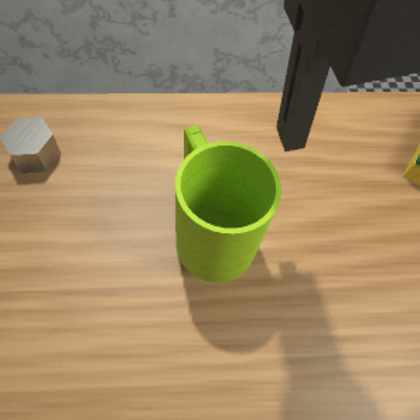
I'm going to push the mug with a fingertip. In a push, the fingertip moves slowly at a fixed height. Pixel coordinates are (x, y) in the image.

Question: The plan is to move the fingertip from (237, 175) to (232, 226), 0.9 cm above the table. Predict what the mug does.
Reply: It slides, and turns clockwise by about 20° (seen from above).
